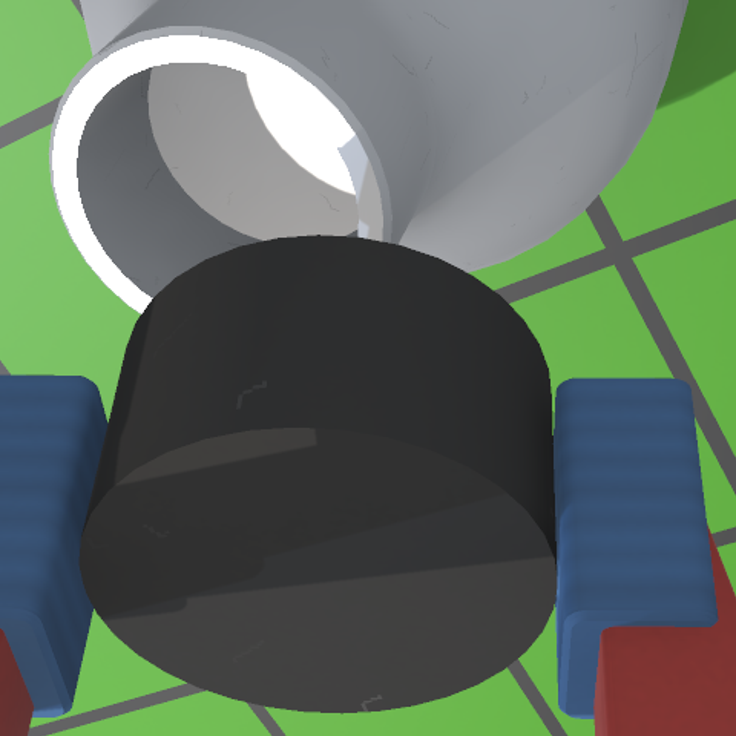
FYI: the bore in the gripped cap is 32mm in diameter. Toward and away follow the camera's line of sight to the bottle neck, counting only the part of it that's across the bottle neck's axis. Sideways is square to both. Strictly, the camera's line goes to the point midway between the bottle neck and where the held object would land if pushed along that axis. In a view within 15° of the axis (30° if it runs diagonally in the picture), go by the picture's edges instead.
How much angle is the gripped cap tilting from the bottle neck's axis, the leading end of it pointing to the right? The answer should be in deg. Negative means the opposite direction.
-16
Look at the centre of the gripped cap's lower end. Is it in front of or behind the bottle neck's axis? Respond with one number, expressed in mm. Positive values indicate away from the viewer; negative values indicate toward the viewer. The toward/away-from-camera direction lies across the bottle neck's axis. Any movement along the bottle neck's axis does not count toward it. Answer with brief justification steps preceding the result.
Leading end at (339, 394), bottle neck at (216, 202)
Gap along the axis ≈ 10.9 mm
Pushed straight on, it lands at (374, 327)
Its miss has a component of 21.0 px away from the viewer
Scale that way ≈ 9.51 px/mm
Offset = 21.0 / 9.51 = 2.2 mm
Answer: +2.2
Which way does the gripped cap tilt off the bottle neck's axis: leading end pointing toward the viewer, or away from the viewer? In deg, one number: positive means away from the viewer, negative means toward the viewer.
-5
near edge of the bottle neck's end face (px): (291, 70)
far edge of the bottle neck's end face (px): (149, 319)
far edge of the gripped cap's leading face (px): (251, 509)
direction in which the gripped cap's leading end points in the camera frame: [0.00, -0.73, 0.68]
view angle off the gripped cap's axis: 47°
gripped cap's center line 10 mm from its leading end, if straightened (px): (303, 465)
